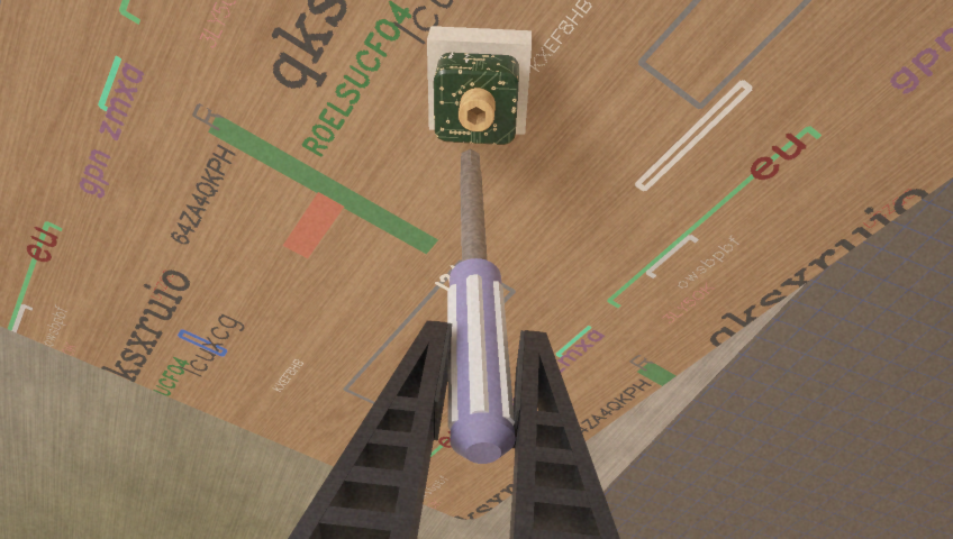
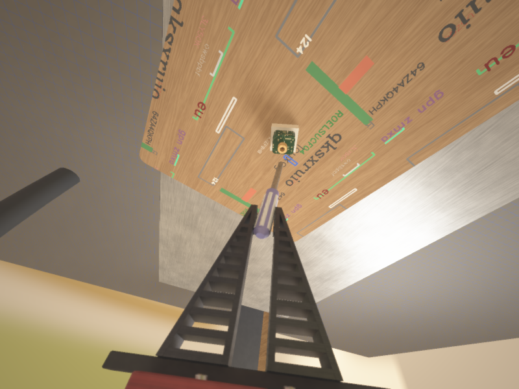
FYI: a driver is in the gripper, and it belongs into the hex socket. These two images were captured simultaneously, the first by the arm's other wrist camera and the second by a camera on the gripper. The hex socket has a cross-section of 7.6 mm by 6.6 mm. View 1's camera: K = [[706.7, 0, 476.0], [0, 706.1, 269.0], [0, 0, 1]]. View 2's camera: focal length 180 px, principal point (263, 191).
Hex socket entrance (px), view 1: (476, 116)
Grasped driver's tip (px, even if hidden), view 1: (470, 157)
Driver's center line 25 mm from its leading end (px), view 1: (472, 202)
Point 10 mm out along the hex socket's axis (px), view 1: (474, 129)
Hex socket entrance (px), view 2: (282, 149)
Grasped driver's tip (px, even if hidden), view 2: (280, 163)
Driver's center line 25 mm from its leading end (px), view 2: (277, 174)
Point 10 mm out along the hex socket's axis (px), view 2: (281, 152)
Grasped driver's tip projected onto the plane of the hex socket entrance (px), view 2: (282, 151)
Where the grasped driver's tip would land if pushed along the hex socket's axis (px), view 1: (476, 108)
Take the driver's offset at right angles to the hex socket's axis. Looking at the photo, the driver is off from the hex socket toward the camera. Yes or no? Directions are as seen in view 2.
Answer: No
